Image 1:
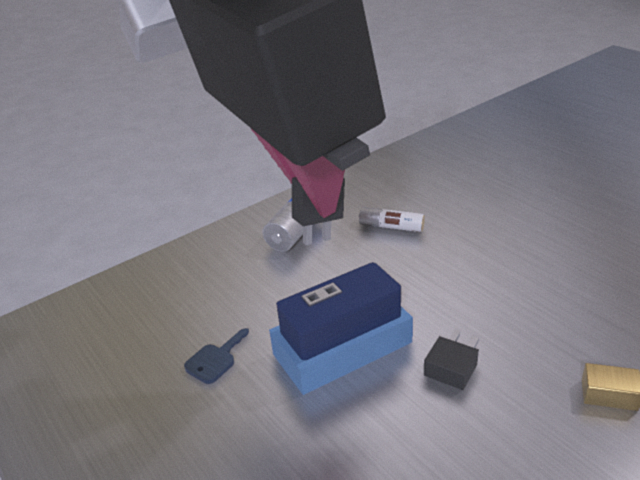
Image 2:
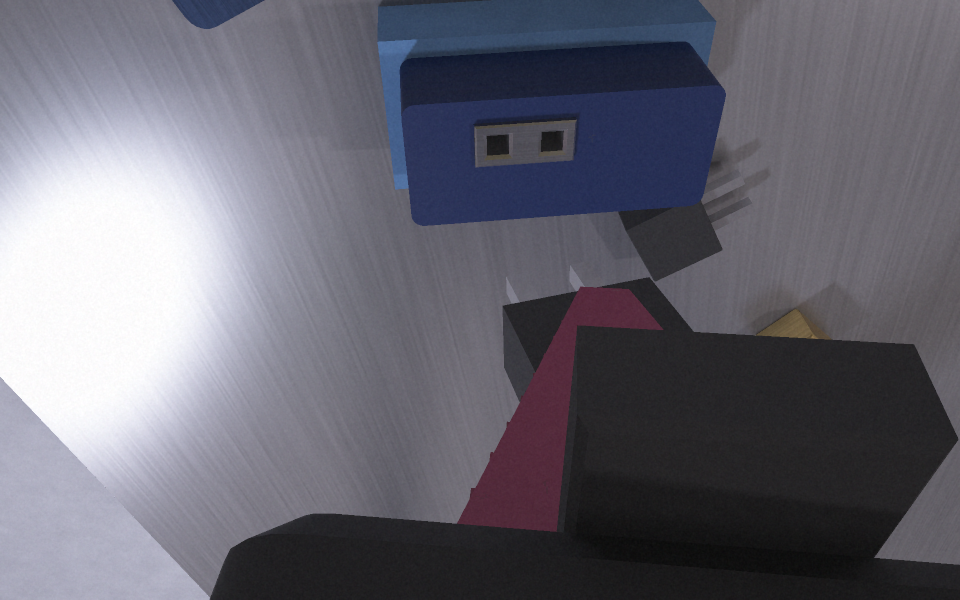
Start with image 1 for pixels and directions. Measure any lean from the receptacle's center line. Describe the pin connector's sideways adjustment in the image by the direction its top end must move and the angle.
Left, 6°
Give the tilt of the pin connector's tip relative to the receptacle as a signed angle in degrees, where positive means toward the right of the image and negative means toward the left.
-6°
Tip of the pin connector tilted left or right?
Left
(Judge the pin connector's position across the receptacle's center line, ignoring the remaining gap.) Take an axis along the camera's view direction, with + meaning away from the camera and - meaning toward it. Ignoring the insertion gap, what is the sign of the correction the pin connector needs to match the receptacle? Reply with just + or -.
+
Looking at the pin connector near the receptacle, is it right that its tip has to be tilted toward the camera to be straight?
No
